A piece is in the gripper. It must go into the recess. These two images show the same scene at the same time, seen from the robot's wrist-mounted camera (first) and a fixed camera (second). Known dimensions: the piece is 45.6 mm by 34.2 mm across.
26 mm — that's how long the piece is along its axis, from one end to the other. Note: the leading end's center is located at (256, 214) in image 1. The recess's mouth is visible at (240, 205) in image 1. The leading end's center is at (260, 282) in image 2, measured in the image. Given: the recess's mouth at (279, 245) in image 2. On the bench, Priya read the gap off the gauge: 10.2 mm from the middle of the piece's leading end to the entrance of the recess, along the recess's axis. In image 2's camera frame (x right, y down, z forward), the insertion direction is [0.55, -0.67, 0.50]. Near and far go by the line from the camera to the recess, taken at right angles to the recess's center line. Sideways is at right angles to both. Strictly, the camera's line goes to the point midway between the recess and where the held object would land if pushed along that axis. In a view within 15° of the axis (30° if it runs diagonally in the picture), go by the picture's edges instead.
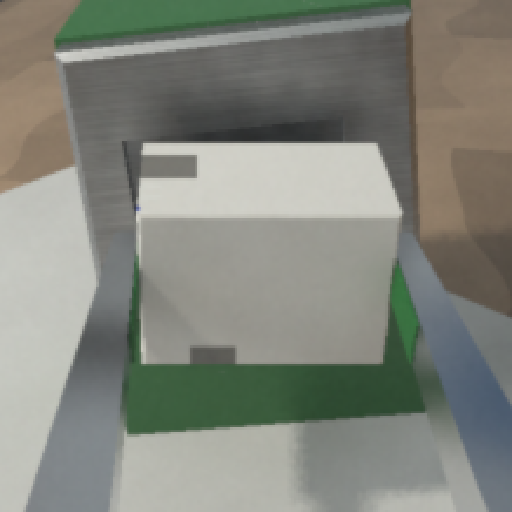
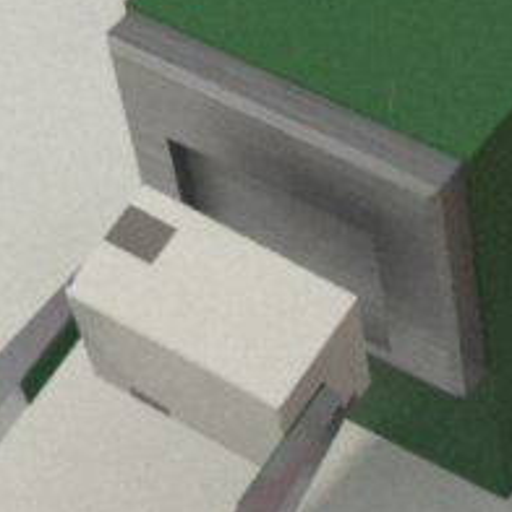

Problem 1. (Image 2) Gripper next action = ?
Tilt the piece's rear end 5.0° left and 6.4° to the near side, pivoting on its leading end. Turn it 7.3° counterclockwise, as seen from its rear end. Move the piece 1.9 mm left and 3.7 mm to the far side. Then guide it straight in.

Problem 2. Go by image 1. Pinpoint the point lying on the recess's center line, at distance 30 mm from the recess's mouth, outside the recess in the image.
(242, 274)

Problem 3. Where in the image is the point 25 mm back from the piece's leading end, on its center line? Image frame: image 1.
(265, 291)

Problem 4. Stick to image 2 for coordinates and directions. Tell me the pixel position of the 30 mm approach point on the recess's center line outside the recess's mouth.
(182, 356)

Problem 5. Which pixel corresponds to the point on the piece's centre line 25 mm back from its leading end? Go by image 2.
(184, 388)

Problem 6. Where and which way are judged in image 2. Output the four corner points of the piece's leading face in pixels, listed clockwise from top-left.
(148, 185), (356, 295), (369, 376), (172, 271)

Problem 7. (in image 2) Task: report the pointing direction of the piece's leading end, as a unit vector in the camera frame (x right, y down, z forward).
[0.52, -0.76, 0.39]

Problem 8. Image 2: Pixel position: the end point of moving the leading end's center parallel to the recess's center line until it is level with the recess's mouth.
(293, 245)

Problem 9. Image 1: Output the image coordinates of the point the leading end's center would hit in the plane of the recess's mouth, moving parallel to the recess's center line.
(255, 194)

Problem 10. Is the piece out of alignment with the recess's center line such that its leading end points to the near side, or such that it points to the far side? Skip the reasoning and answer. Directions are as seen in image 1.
near side

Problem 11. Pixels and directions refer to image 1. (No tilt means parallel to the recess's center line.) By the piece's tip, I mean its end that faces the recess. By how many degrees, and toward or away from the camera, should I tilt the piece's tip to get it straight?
7.9 degrees, away from the camera.
